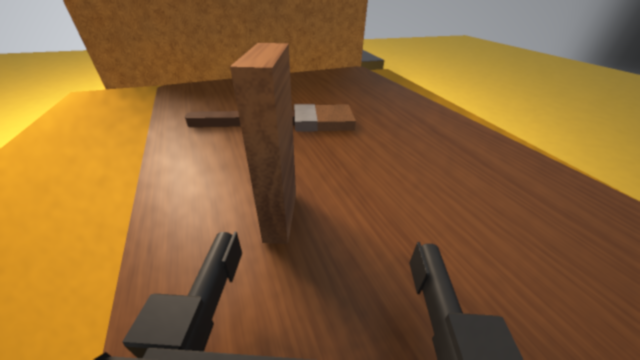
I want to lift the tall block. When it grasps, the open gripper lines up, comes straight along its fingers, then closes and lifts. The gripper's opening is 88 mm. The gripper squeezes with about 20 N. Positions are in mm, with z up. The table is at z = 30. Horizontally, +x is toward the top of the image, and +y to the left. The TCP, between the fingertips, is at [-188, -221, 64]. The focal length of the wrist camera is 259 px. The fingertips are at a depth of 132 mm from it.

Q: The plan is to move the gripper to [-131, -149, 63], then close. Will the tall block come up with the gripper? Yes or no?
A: No
